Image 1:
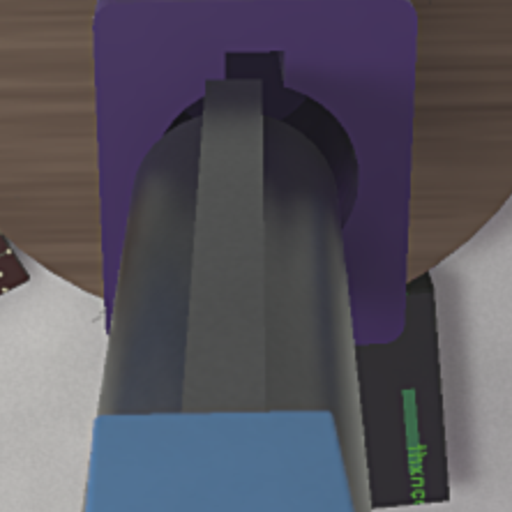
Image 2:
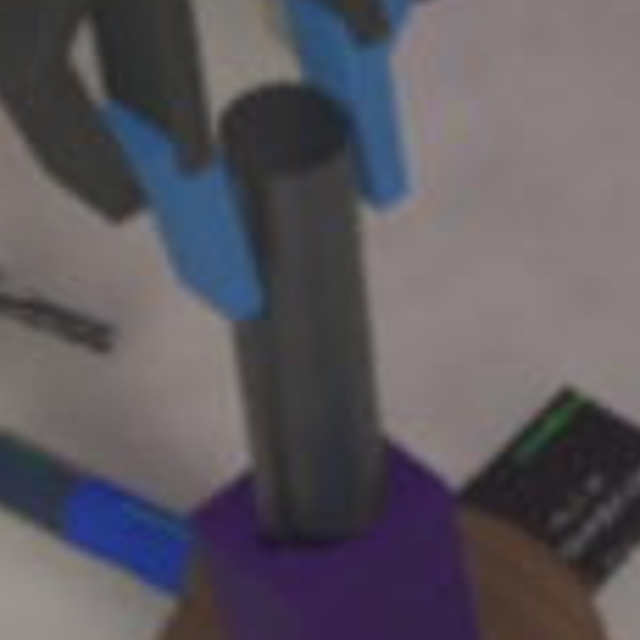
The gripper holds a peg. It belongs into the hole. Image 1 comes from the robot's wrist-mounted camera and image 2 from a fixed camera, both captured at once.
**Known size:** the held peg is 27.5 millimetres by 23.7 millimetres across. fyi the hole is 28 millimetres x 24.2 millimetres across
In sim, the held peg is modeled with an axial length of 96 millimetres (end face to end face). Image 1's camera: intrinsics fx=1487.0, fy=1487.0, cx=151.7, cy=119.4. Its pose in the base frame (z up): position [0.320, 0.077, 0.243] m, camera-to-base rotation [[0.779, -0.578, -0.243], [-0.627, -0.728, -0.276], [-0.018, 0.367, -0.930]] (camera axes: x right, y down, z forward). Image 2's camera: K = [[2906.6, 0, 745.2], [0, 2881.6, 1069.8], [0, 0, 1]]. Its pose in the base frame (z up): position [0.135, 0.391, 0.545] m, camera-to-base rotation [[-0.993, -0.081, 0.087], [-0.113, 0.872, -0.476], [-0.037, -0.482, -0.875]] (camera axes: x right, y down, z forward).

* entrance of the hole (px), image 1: (254, 181)
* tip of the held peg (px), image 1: (234, 204)
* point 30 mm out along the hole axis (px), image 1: (268, 305)
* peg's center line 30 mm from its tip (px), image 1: (230, 354)
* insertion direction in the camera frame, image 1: [0.02, -0.37, 0.93]
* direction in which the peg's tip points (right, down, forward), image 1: [0.06, -0.43, 0.90]
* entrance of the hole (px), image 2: (319, 503)
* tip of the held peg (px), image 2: (329, 494)
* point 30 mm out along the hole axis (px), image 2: (293, 403)
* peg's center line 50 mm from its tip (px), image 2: (307, 317)
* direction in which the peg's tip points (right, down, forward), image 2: [-0.04, 0.50, 0.87]
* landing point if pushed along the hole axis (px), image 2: (332, 505)
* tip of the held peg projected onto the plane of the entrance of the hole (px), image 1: (233, 191)
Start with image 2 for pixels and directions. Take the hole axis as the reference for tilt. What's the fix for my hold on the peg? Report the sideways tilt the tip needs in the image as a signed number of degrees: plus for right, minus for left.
5°
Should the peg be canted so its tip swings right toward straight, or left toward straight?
Right
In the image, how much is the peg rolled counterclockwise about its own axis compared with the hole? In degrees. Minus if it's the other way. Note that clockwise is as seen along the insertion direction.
0
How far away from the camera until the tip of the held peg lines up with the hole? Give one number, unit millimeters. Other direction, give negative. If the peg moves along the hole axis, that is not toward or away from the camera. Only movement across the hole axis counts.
+1.4
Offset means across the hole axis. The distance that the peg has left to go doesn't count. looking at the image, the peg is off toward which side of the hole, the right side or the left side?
the right side
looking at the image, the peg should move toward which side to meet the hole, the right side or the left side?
the left side
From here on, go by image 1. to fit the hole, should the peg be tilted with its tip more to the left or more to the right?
left
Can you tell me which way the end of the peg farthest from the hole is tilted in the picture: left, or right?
Left
